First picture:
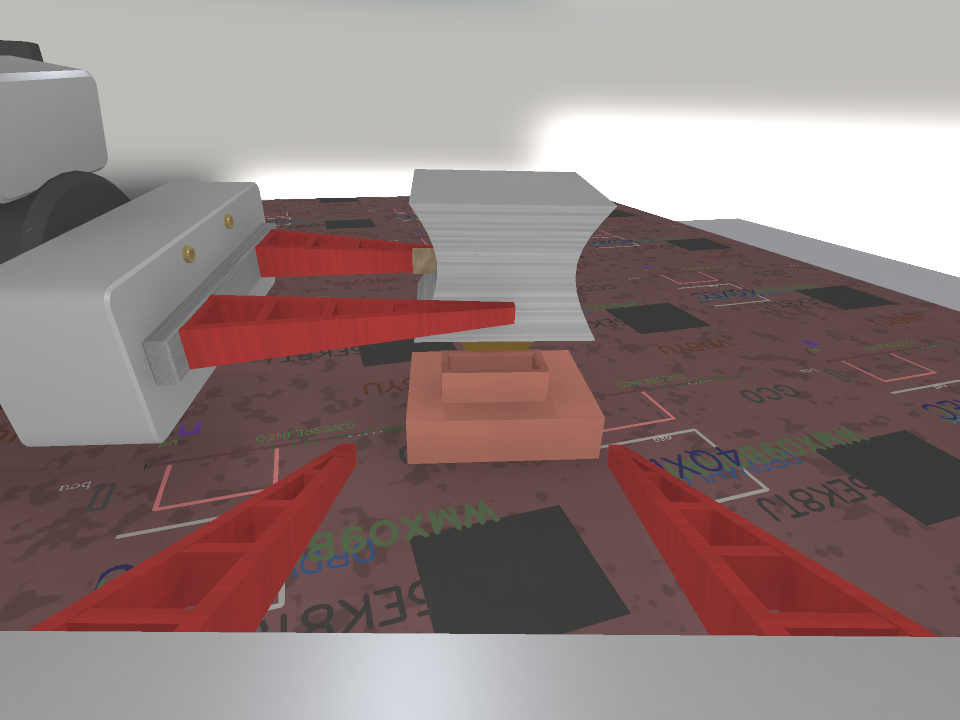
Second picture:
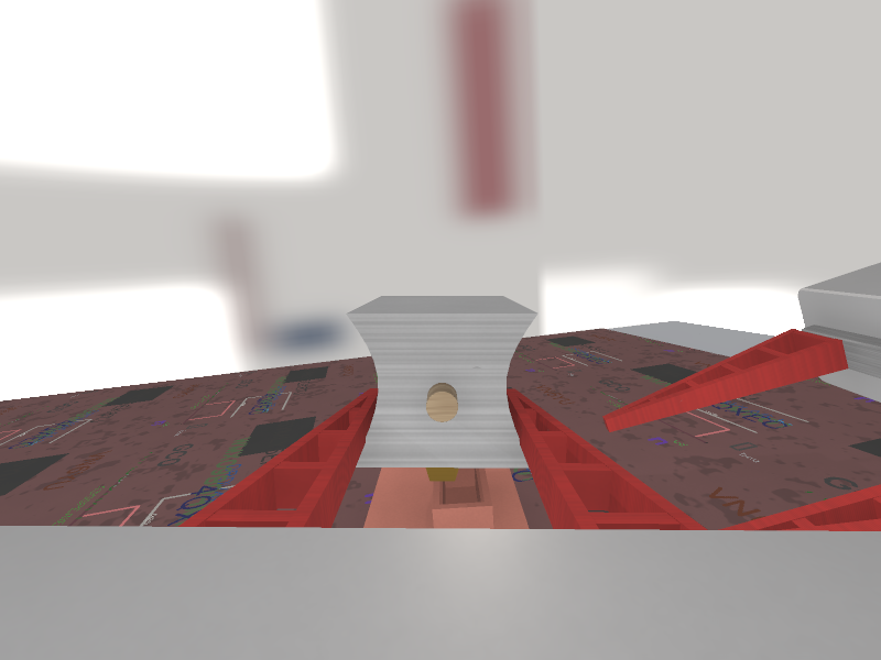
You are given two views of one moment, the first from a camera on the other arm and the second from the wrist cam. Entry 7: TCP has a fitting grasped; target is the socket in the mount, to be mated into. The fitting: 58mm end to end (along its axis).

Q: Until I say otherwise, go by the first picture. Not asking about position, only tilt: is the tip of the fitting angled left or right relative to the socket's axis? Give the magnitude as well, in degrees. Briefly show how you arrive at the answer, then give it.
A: Tip at (495, 345)
50 mm back along its center line: (502, 209)
If it were straight, that would be at (501, 207)
The difference has a component of 1.5 px right
At about 3.06 px/mm, that's 1.5 / 3.06 = 0.5 mm
Its top leans asin(0.5 / 50) = 1° that way, so its tip points left
=> left, 1°

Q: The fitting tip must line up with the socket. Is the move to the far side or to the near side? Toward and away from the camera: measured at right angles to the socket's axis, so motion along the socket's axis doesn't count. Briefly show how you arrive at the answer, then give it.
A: The first picture: tip at (495, 345), socket at (493, 360)
The second picture: tip at (442, 463), socket at (459, 474)
Let g be the gap along the axis, d the offset away from the first picture's camera, and s the offset to the right in the first picture
s ≈ 0.6 mm
In the first picture it looks 5.8 mm out along the axis: 0.9 g + 0.44 d = 5.8
In the second picture it looks -5.8 mm across the axis (right is positive): -0.99 d + 0.12 s = -5.8
Solving: g = 3.5 mm, d = 5.9 mm
=> near side

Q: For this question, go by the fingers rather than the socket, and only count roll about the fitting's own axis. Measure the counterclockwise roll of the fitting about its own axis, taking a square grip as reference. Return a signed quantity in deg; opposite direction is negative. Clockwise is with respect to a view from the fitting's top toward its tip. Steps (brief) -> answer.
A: Across its tip, its midline runs from (465, 345) to (525, 344)
Square in the fingers, that would run from (465, 345) to (525, 344)
So it's rolled about 0°
=> 0

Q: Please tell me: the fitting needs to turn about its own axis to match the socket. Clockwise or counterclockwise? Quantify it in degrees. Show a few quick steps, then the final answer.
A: Across its tip, its midline runs from (465, 345) to (525, 344)
Matched to the socket, that would run from (465, 345) to (525, 344)
So it's rolled about 0°
=> 0°

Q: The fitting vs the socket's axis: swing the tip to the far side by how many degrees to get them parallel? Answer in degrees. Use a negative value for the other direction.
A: -4

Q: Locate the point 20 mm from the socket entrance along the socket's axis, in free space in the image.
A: (495, 309)

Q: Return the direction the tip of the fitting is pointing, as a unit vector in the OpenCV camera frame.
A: [-0.03, 0.86, 0.50]

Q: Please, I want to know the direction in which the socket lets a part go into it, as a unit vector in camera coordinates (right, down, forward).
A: [-0.03, 0.90, 0.44]

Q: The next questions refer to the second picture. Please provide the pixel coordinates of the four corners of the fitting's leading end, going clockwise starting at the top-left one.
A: (431, 449), (453, 449), (454, 481), (429, 481)

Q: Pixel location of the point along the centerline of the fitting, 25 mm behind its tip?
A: (442, 396)

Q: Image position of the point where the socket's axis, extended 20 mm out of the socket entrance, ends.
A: (455, 420)

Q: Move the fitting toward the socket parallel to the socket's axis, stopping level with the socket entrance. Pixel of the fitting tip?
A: (443, 473)

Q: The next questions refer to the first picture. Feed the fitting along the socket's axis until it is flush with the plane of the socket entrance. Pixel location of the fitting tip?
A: (495, 353)

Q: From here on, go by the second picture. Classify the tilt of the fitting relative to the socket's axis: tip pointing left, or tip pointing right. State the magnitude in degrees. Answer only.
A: left, 4°

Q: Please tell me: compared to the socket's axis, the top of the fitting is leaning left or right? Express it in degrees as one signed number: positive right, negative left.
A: 4
